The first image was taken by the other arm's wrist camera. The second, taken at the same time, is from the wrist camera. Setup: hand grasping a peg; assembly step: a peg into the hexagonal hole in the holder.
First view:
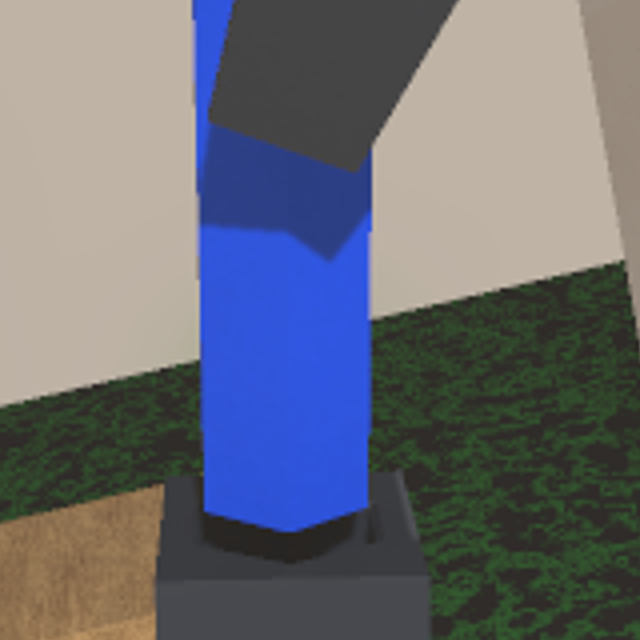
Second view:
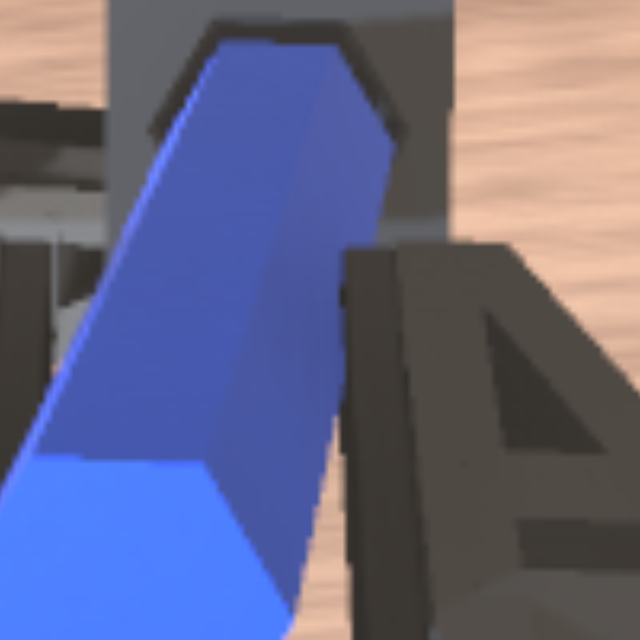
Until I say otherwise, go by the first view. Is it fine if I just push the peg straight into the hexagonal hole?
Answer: Not yet. Swing the peg's rear end 8° away from the camera, pivoting on its tip. Then slide it straight in.
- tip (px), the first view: (283, 487)
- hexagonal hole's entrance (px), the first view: (287, 521)
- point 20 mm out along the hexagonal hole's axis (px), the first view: (281, 231)
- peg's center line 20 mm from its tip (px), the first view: (281, 204)
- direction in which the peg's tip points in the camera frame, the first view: [0.01, 0.95, 0.32]
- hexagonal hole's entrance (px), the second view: (278, 131)
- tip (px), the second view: (279, 142)
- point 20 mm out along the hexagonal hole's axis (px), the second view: (289, 257)
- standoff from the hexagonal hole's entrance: 0.002 m
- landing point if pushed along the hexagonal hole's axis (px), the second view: (278, 128)
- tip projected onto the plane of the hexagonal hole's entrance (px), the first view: (284, 522)
